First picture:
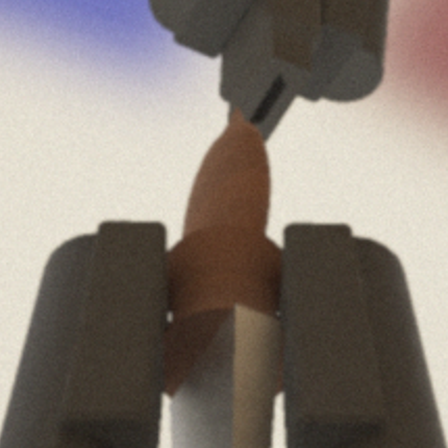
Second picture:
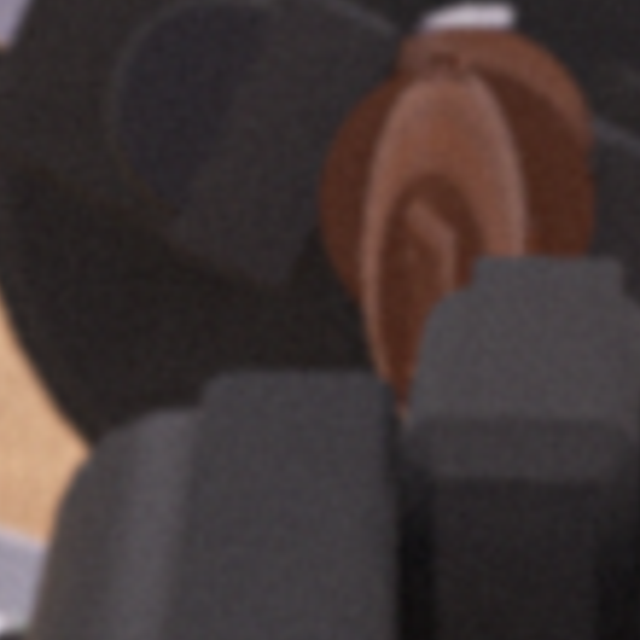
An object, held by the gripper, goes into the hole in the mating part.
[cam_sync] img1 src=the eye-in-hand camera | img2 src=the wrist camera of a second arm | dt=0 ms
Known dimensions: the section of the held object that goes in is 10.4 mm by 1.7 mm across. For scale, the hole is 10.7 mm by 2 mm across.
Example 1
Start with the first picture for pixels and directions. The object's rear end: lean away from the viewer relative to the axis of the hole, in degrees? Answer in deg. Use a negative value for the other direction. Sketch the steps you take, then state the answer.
If it were straight, the object would be seen about 41° from end-on
It's seen about 34° from end-on
Its rear end leans 41 - 34 = 7° toward the viewer, so its tip points away from the viewer
So: -7

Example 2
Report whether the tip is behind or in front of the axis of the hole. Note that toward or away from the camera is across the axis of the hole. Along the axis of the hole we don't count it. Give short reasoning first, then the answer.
The first picture: tip at (226,136), hole at (268,102)
The second picture: tip at (427,328), hole at (546,417)
Let g be the gap along the axis, d the offset away from the first picture's camera, and s the offset to the right in the first picture
s ≈ -5.7 mm
In the first picture it looks 4.7 mm out along the axis: 0.64 g + 0.77 d + 0.02 s = 4.7
In the second picture it looks 3.4 mm out along the axis: 0.38 g + 0.88 d - 0.28 s = 3.4
Solving: g = 10.5 mm, d = -2.5 mm
So: in front
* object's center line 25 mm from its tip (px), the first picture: (224,253)
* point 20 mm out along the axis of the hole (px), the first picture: (266,198)
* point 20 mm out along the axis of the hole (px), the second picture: (567,266)
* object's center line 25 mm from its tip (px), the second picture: (453,222)
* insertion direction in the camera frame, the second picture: [-0.06, 0.41, -0.91]
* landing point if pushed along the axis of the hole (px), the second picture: (407,413)
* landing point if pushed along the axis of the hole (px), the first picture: (228,86)

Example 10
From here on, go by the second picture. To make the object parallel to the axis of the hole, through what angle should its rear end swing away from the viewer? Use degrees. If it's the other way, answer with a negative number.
-7

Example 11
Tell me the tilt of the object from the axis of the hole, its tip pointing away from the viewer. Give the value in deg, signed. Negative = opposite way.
-7
